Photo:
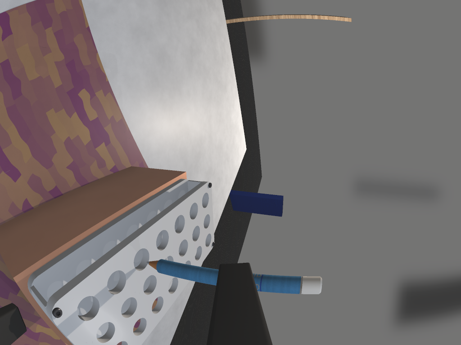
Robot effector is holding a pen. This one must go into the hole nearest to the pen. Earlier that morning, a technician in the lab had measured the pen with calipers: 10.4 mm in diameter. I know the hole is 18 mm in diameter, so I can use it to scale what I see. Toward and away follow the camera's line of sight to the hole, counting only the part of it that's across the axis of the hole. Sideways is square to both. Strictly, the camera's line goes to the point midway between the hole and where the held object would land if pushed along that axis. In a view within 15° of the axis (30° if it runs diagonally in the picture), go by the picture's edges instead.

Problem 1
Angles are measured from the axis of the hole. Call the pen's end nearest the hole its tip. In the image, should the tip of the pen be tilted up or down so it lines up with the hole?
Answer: up

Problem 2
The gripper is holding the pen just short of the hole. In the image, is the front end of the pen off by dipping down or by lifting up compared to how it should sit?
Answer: down

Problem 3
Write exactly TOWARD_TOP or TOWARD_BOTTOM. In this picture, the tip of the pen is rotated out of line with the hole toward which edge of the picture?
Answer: TOWARD_BOTTOM

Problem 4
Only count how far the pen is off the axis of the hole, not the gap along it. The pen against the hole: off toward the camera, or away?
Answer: away

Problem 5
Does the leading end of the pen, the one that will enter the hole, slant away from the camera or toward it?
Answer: away

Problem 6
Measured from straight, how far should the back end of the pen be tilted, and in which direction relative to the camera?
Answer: 4.9°, away from the camera

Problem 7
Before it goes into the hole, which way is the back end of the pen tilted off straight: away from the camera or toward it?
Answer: The back end is tilted 4.9° toward the camera.
